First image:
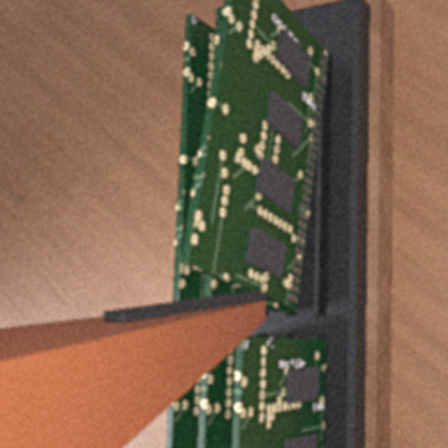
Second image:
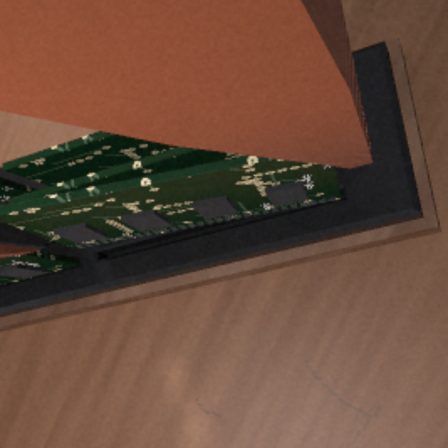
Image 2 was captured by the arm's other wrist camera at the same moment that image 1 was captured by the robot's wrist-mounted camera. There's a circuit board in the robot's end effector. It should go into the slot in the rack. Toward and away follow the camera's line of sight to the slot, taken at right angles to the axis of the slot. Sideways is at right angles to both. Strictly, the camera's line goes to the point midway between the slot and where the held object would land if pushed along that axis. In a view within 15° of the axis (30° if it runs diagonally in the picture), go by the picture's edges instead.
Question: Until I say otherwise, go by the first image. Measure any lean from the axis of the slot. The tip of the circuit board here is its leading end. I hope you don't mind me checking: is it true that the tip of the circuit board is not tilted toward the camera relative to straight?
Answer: No

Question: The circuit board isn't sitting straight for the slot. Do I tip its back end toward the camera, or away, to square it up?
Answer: Toward

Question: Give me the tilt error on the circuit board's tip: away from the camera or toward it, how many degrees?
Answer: Toward the camera, 4°

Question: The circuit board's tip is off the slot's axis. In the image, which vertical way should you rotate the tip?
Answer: Up

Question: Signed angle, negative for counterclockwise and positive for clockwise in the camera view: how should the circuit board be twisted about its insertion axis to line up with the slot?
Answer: -2°

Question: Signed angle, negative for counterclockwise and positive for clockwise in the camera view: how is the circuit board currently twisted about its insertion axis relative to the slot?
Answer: 2°
